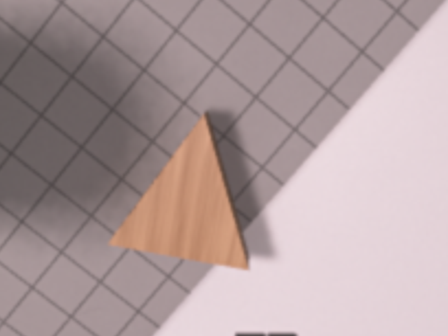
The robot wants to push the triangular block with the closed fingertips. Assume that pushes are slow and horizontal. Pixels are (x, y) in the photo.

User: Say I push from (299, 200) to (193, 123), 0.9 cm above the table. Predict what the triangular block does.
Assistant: It slides, and turns counterclockwise by about 25° (seen from above).
